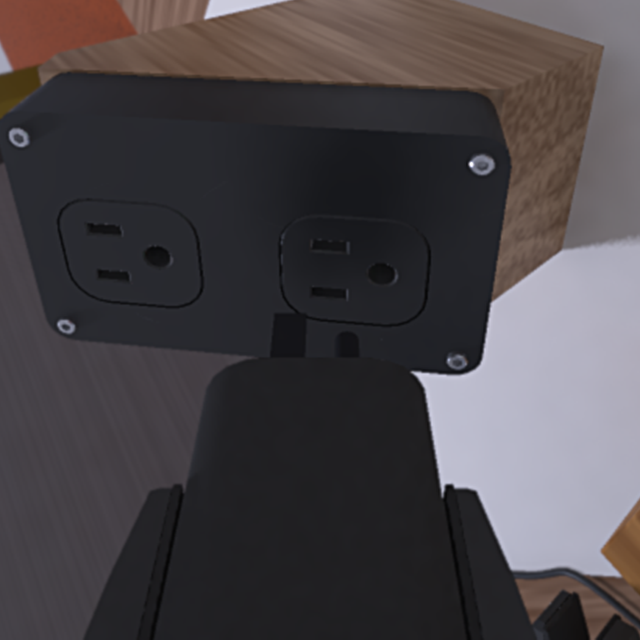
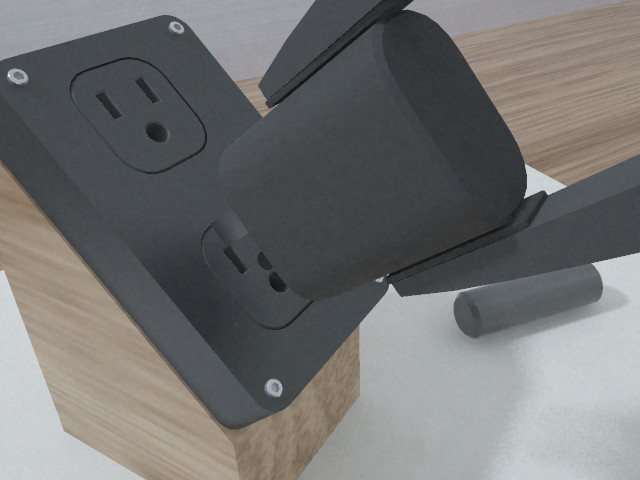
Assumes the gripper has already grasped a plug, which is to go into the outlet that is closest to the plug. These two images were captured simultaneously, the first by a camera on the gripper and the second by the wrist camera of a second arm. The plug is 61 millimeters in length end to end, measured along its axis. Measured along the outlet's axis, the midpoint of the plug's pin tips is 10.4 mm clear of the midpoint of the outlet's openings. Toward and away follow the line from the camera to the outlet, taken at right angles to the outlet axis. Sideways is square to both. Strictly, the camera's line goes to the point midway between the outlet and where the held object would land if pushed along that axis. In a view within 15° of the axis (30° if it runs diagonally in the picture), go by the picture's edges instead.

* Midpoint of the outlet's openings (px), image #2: (264, 263)
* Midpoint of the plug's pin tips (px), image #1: (317, 338)
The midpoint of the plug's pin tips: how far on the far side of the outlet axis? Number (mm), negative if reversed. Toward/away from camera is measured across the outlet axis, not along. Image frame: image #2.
-7.8
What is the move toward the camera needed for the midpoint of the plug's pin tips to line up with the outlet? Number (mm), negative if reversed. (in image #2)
-7.8
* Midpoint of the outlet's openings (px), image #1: (353, 273)
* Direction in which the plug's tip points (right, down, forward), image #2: [-0.64, 0.35, 0.69]
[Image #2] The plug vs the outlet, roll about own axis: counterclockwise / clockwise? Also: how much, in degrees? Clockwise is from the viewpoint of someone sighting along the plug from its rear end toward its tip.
0 degrees
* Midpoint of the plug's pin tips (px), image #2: (250, 240)
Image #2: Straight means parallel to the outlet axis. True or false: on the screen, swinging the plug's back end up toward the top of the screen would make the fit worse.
False
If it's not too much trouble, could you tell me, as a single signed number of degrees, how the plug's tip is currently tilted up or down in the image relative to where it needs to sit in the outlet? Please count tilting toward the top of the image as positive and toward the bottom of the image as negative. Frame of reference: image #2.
+6°
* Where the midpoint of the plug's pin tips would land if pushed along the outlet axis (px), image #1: (323, 299)
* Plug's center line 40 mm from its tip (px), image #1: (312, 567)
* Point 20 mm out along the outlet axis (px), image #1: (345, 351)
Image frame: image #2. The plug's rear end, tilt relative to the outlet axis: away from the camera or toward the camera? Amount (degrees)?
0 degrees
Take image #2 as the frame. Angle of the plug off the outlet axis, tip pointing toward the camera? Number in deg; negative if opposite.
0
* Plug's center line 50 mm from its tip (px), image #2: (411, 141)
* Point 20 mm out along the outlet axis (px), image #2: (309, 227)
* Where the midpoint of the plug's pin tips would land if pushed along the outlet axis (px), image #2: (229, 258)
